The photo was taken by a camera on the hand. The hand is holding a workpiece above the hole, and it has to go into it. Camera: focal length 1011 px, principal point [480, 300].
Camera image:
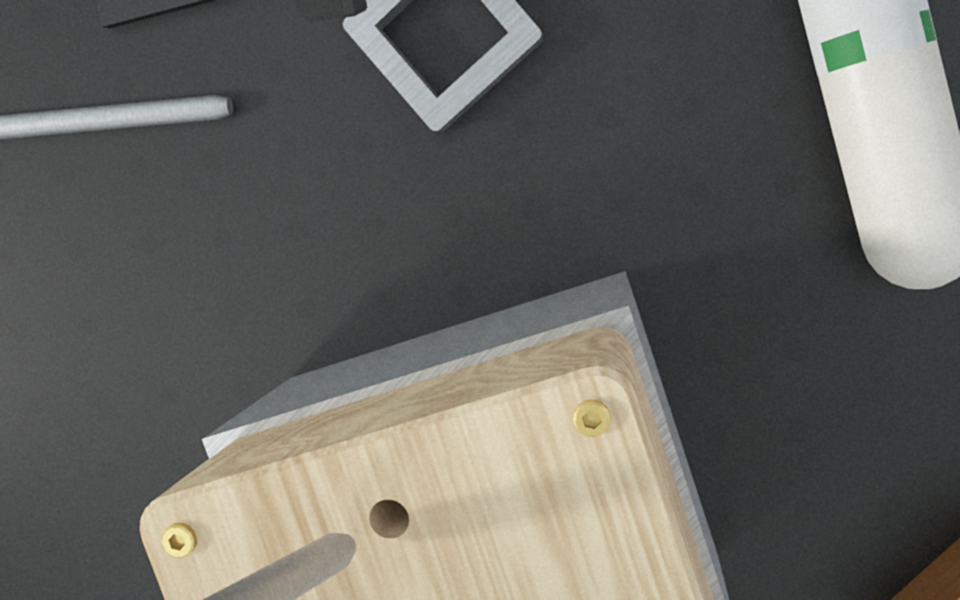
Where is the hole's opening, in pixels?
[389, 519]
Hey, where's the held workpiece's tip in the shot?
[344, 546]
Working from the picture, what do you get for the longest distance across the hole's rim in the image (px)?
41 px
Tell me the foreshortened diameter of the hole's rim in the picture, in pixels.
38 px
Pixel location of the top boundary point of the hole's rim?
[388, 499]
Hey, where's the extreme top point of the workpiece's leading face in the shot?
[345, 533]
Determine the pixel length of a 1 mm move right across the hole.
8.2
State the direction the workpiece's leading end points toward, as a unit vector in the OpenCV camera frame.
[0.31, -0.02, 0.95]
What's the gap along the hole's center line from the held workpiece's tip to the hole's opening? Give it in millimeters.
3 mm
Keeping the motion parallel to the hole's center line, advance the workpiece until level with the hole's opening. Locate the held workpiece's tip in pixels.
[352, 535]
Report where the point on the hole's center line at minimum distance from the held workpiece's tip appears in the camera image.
[382, 529]
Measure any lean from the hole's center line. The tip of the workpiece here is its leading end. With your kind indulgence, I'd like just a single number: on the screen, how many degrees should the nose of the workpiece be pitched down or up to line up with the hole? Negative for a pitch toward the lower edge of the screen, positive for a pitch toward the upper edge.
+7°
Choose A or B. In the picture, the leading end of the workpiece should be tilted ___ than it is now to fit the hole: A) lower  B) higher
B
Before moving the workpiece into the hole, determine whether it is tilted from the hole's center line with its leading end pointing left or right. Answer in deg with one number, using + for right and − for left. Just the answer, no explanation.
+11
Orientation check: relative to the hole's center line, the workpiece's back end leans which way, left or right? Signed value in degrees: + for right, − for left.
-11
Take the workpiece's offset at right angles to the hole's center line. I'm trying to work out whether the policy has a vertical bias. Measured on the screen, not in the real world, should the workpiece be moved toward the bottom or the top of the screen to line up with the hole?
Top
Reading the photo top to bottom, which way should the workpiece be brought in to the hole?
Toward the top
